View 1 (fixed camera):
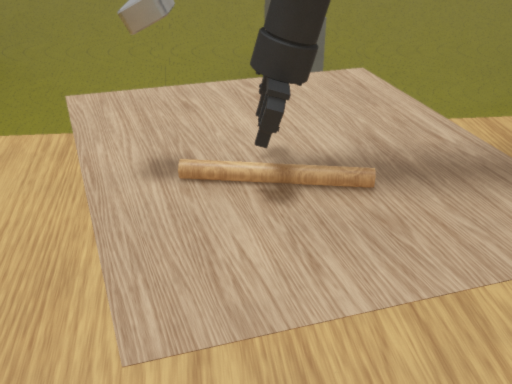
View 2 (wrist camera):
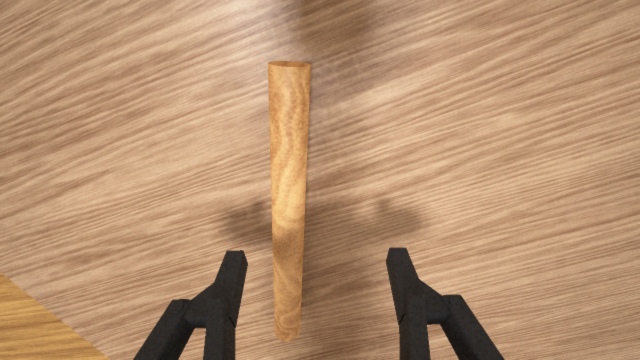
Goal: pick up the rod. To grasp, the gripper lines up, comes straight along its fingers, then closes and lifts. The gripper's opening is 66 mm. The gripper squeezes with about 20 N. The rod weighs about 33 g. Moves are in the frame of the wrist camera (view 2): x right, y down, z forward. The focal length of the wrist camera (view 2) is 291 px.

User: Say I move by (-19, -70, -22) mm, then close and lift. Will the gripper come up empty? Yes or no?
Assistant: Yes

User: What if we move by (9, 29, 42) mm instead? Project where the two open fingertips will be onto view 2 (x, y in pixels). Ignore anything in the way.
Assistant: (279, 286) and (386, 284)

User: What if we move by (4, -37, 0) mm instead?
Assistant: (255, 179) and (396, 176)
